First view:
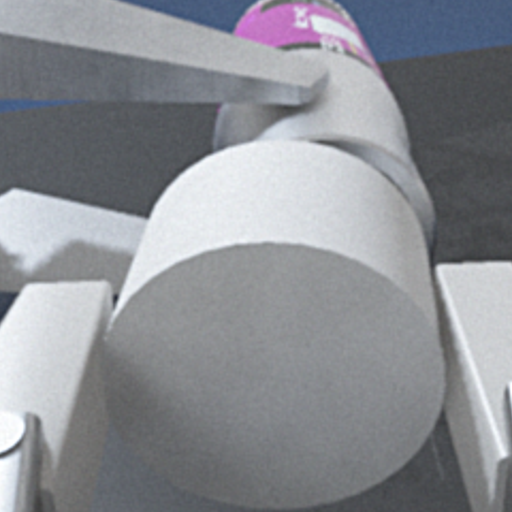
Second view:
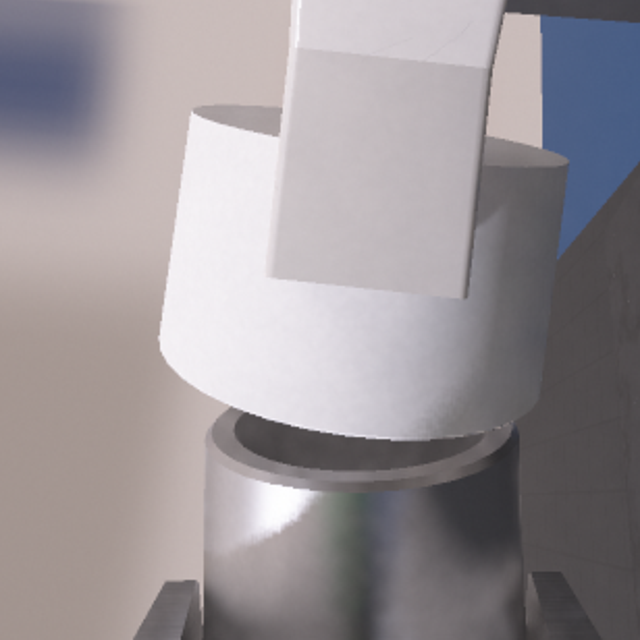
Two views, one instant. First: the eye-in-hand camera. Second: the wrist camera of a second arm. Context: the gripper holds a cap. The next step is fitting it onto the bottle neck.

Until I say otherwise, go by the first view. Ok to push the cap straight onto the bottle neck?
No. Swing the cap's rear end 6 deg to the right and 8 deg toward the viewer, pivoting on its leading end. Shift the cap 6.0 mm to the right and 1.6 mm away from the viewer. Then guide it straight on.
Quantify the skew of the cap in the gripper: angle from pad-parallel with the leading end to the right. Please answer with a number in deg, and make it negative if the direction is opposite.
5
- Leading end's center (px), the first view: [285, 264]
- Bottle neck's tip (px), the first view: [325, 242]
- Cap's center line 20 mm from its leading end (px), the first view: [275, 368]
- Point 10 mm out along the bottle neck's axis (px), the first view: [330, 274]
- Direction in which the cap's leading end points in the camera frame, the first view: [-0.02, -0.41, 0.91]
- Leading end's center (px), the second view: [350, 353]
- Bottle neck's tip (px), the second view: [362, 421]
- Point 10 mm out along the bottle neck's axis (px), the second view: [360, 325]
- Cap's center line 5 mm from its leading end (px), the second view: [356, 305]
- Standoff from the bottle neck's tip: 8.6 mm
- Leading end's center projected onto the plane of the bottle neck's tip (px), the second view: [351, 441]
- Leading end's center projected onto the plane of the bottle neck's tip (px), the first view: [284, 237]
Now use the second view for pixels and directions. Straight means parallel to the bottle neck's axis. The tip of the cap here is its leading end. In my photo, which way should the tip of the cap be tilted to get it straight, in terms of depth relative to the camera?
Toward the camera
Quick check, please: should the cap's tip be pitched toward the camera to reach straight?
Yes
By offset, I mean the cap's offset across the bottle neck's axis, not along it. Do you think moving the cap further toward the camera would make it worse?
Yes
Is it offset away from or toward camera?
Toward
